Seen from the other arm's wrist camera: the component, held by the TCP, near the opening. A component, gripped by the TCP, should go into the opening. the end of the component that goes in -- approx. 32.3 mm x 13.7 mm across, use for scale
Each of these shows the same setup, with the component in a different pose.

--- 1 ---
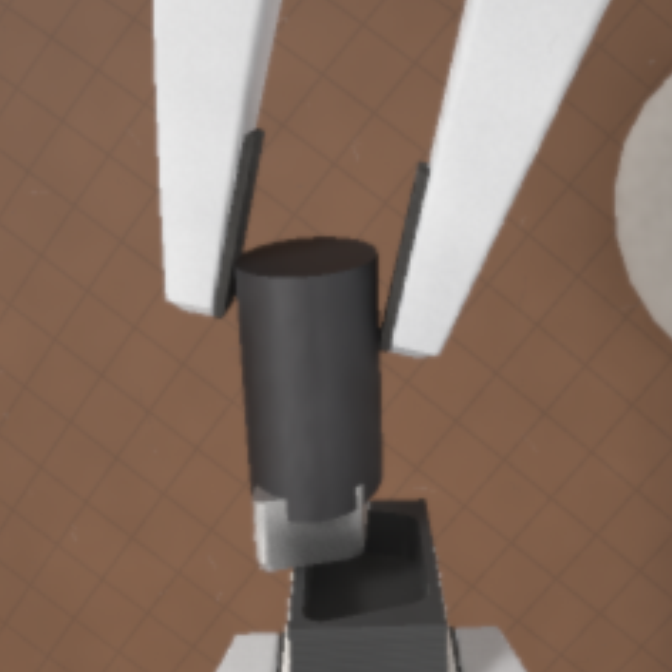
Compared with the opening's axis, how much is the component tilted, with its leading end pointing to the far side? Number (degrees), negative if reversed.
0
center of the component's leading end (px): [319, 521]
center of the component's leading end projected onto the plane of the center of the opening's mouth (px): [319, 526]

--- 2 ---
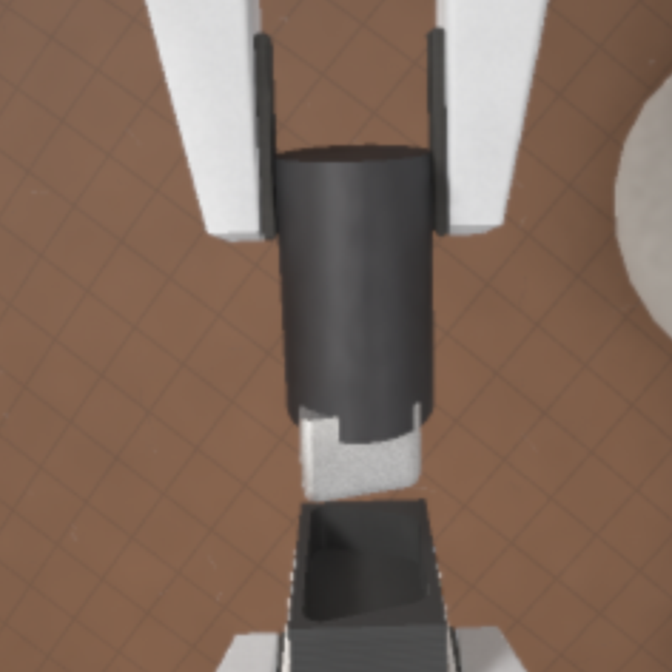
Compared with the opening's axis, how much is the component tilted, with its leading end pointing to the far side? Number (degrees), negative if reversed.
0
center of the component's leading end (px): [361, 452]
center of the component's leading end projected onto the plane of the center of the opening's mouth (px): [365, 556]

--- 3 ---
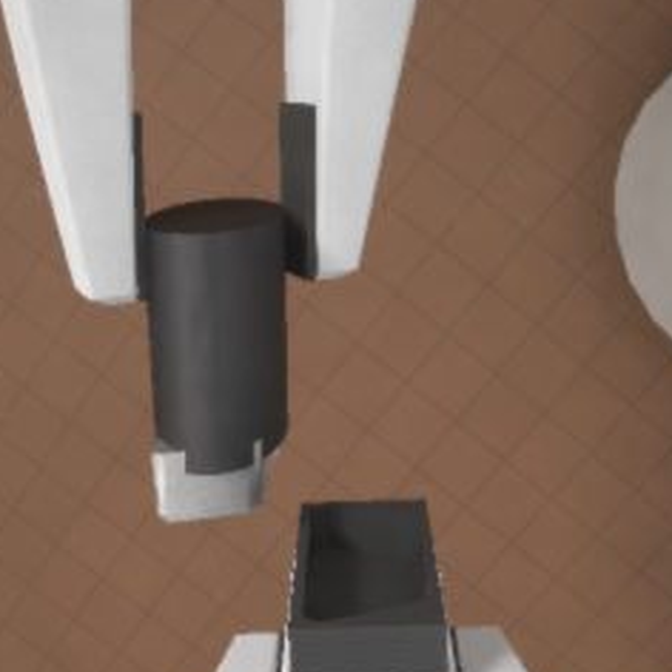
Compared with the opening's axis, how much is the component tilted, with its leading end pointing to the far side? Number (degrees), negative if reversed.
2
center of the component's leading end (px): [225, 476]
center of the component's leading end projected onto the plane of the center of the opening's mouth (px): [228, 517]
